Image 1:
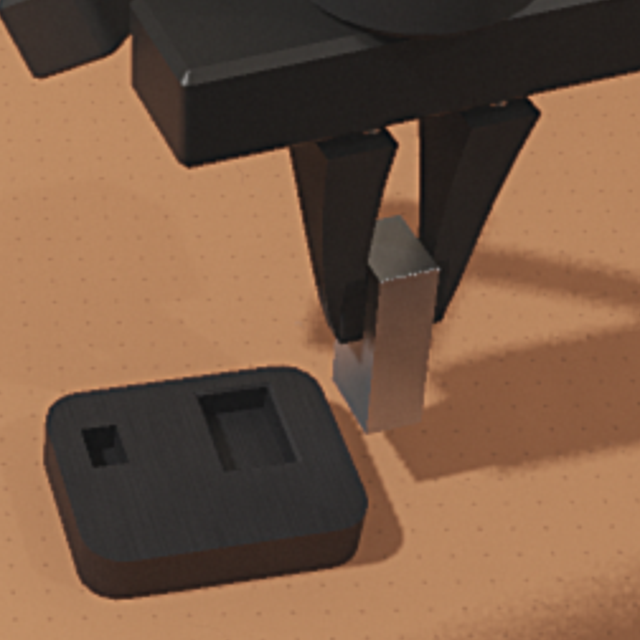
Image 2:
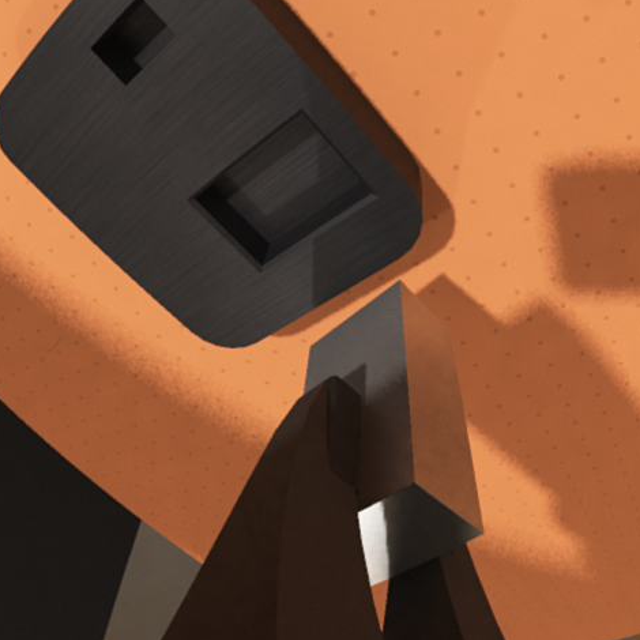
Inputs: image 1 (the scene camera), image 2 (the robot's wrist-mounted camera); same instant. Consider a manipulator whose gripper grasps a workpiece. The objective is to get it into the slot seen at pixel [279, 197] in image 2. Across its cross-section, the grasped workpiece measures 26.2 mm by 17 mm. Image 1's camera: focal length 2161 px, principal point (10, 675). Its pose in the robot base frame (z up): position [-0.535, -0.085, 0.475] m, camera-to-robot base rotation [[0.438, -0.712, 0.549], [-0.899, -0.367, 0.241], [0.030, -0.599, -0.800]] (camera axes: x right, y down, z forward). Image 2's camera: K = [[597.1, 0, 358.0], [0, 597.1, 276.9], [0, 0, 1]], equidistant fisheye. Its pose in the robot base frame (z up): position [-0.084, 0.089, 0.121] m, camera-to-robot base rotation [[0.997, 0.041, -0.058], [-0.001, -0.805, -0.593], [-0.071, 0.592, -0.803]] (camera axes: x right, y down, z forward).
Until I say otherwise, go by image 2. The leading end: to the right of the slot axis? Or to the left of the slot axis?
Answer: right
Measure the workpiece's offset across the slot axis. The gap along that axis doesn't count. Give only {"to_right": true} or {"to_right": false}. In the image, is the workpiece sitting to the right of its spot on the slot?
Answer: {"to_right": true}
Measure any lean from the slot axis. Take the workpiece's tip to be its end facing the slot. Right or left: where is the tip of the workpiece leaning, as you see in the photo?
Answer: left
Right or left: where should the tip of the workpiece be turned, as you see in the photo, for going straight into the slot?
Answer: right
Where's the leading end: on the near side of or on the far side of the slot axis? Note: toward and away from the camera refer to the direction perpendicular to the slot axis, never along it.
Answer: far side
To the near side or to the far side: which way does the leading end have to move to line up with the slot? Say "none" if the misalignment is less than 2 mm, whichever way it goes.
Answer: near side
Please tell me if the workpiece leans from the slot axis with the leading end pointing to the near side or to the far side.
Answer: far side
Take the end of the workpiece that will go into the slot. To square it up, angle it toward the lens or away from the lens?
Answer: Toward the lens
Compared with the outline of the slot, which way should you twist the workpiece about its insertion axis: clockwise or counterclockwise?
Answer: Twist it clockwise.
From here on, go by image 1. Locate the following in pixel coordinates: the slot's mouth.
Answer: (247, 425)
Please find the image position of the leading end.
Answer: (376, 401)
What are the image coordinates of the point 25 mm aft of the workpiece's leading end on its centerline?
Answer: (382, 333)
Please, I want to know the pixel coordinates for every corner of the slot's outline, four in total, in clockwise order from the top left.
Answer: (198, 393), (267, 384), (298, 459), (226, 469)
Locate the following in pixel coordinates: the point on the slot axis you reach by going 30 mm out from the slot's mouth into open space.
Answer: (260, 352)
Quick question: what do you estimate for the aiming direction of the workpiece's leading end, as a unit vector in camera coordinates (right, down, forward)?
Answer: [0.05, 0.67, 0.74]
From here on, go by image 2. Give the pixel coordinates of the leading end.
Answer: (379, 337)
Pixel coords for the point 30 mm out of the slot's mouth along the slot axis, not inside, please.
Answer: (245, 287)
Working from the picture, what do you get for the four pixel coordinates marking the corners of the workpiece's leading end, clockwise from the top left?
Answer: (310, 345), (399, 278), (449, 329), (360, 389)
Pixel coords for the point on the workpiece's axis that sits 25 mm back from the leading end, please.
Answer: (380, 414)
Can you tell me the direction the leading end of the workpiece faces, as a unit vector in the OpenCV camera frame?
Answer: [0.02, -0.50, 0.87]
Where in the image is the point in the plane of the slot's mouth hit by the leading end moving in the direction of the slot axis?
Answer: (380, 320)
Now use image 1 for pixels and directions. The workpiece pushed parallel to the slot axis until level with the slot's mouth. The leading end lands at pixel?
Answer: (372, 415)
